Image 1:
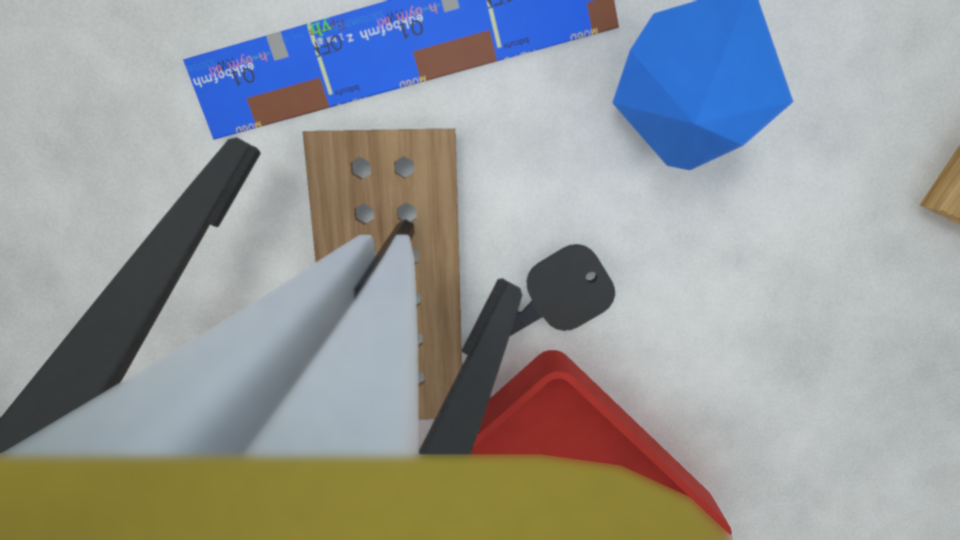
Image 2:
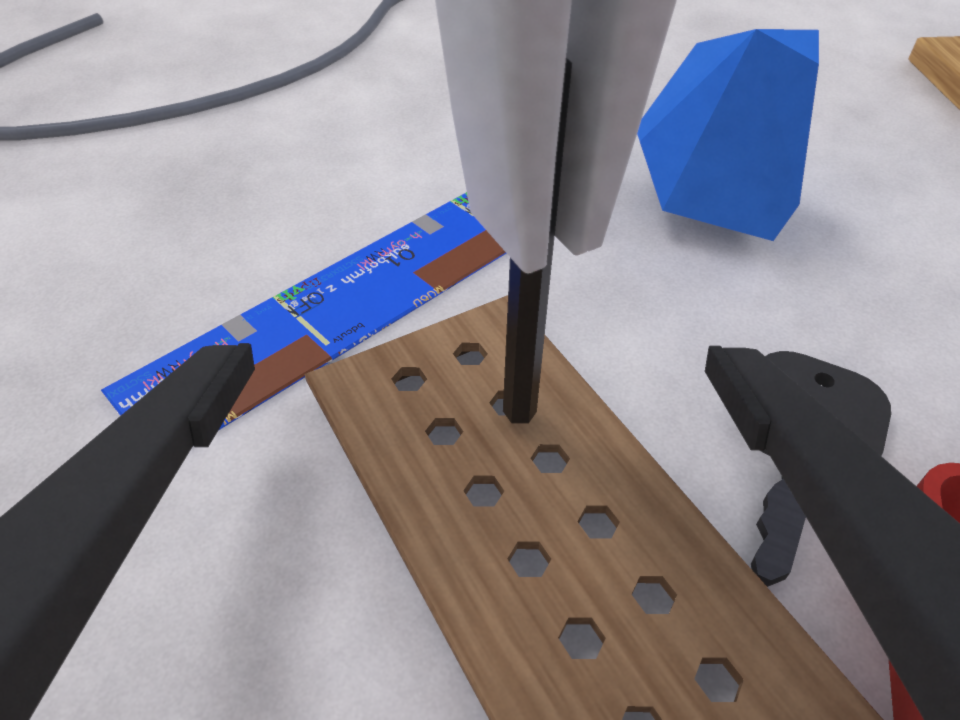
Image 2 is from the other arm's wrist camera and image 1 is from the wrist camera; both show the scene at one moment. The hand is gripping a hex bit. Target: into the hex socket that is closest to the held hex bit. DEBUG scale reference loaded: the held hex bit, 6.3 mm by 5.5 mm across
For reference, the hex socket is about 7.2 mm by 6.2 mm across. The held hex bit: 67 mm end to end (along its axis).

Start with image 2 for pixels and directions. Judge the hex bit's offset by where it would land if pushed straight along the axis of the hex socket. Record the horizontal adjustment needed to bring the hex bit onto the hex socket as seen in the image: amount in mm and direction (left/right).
2.4 mm left
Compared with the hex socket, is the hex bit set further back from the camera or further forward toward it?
Further forward
